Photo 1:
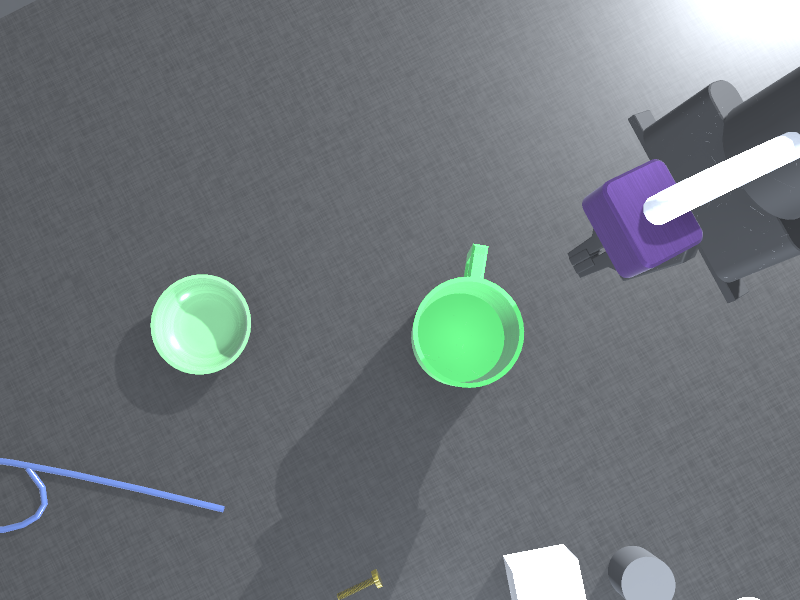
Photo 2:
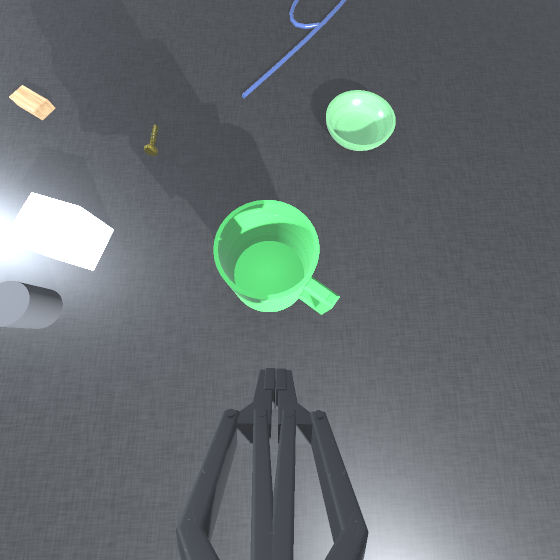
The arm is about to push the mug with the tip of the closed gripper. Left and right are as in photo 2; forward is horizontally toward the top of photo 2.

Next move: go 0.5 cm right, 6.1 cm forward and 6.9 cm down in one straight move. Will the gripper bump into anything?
Yes.
